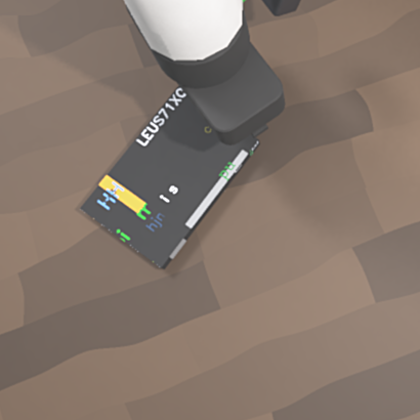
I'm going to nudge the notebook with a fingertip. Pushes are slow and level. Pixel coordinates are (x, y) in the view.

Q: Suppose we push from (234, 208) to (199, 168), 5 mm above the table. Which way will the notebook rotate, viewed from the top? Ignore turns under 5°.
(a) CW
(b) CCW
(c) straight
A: b
